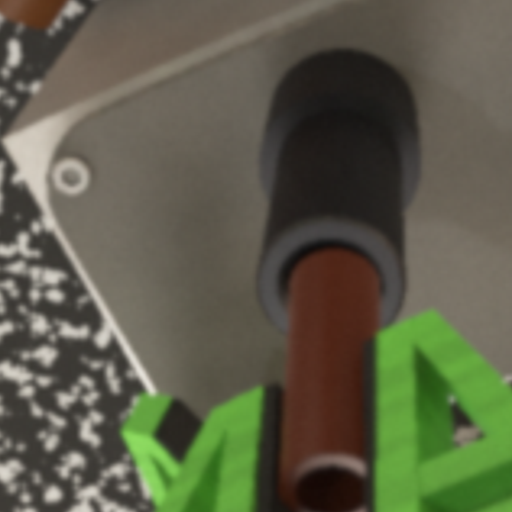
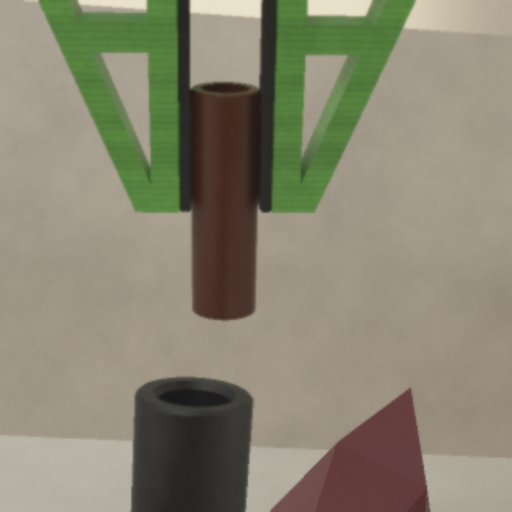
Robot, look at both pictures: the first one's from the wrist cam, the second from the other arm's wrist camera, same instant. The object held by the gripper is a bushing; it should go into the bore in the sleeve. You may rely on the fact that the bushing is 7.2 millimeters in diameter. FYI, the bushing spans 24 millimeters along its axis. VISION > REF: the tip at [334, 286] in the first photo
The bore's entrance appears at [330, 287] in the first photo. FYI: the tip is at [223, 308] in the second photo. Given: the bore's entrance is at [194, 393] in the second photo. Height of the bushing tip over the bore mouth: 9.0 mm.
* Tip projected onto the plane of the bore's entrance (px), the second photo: [219, 384]
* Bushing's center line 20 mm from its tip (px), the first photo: [332, 451]
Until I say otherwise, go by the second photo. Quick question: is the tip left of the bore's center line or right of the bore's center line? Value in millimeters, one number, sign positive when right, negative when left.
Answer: 2.7
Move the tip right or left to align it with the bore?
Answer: Left
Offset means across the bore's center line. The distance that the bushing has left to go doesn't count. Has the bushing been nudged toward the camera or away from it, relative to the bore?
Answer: Away from it
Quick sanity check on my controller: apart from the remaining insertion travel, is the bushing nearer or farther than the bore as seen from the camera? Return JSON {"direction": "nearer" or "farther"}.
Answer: {"direction": "farther"}
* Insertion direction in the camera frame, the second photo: [-0.07, 0.94, 0.33]
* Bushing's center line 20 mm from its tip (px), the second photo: [225, 128]
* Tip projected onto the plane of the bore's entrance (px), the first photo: [338, 240]
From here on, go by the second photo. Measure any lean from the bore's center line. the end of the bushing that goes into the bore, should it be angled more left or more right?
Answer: left
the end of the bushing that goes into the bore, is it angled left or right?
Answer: right
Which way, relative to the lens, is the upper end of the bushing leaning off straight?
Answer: Toward the lens
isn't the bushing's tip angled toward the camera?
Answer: no
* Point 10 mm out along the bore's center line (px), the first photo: [326, 341]
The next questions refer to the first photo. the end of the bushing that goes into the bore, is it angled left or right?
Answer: left
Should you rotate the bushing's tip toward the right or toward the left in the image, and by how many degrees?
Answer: Toward the right, 2.0°
